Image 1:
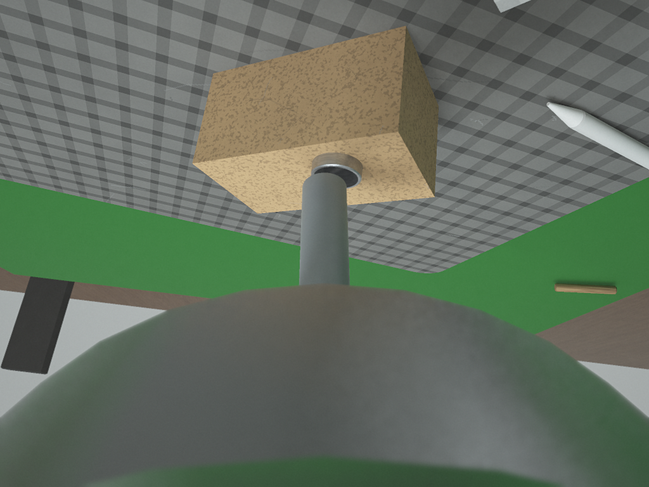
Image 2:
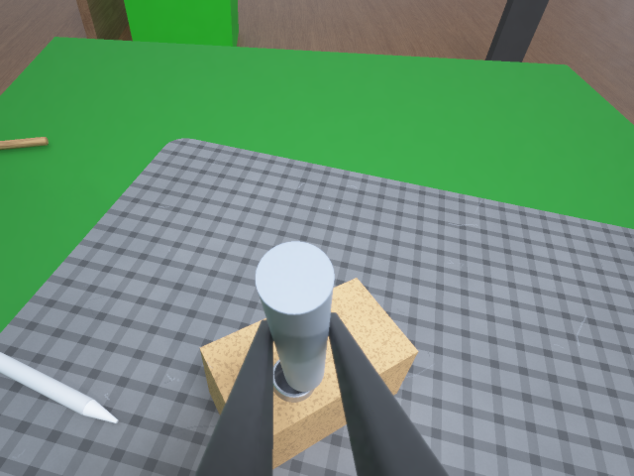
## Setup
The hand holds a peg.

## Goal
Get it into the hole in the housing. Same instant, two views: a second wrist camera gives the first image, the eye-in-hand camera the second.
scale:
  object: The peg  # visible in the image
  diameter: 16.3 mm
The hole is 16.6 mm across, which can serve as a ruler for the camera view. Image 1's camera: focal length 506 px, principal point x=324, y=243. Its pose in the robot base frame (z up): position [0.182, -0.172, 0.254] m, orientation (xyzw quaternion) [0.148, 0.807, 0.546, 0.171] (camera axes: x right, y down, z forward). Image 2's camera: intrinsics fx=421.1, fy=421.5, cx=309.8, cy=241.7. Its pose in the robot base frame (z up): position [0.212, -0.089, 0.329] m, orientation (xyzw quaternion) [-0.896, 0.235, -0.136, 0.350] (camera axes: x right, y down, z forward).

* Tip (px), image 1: x=324, y=188
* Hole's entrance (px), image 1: x=335, y=177
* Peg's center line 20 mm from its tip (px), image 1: x=324, y=231
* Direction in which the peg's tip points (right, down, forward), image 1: [0.00, -0.81, 0.58]
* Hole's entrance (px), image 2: x=294, y=374
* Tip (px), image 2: x=304, y=370
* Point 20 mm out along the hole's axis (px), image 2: x=296, y=350
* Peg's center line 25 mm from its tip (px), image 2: x=302, y=356
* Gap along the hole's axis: 5.2 mm
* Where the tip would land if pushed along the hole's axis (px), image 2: x=303, y=376
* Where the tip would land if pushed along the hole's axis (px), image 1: x=326, y=175
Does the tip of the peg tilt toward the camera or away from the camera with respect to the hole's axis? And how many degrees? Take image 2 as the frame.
16 degrees away
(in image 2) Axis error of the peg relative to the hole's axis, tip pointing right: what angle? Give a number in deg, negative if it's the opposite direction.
3
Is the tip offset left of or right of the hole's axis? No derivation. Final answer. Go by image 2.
Right
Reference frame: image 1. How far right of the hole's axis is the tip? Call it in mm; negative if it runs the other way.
-3.8
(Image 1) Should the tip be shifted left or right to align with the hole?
Right
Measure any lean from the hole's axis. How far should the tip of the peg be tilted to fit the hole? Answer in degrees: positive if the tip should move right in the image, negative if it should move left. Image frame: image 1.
+6°
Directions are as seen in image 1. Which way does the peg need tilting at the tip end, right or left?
Right
